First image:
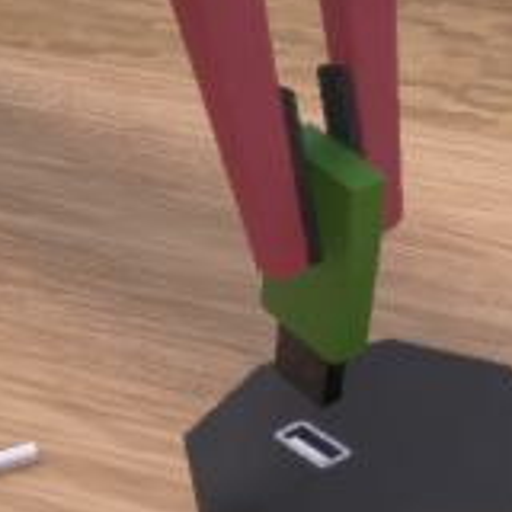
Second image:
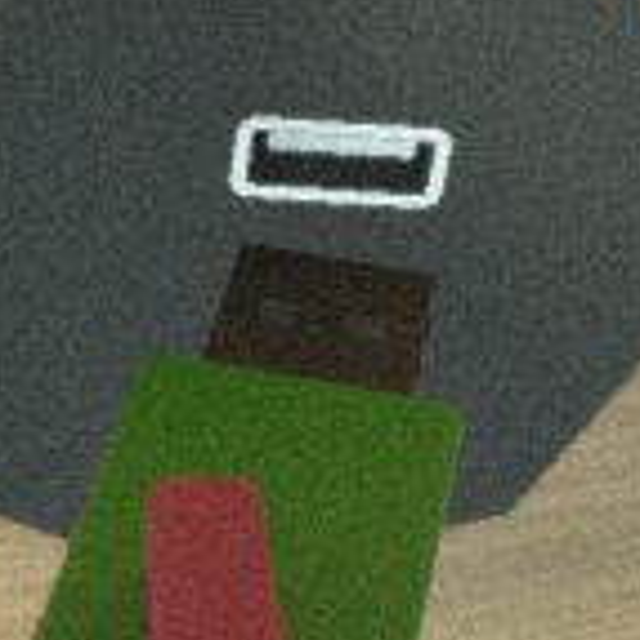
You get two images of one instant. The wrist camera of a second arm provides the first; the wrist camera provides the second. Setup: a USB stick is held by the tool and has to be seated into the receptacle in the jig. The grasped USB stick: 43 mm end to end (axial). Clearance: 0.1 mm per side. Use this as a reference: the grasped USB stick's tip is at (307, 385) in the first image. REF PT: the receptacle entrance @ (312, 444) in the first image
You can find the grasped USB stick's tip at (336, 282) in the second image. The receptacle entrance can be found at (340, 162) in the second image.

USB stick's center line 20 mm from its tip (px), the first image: (317, 288)
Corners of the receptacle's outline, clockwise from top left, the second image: (252, 127), (438, 140), (426, 196), (243, 184)
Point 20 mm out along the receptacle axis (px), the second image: (358, 368)
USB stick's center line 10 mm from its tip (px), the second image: (305, 395)
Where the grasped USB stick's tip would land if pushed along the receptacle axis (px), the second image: (327, 159)
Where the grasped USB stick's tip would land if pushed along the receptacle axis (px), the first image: (315, 446)
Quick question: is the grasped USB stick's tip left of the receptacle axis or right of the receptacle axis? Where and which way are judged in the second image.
Left
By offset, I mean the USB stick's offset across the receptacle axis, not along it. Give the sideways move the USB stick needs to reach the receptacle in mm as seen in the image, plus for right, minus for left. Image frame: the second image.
+0.9 mm
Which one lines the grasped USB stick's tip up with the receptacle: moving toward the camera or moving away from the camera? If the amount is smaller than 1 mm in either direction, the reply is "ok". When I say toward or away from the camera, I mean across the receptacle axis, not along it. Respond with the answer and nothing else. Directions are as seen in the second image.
ok
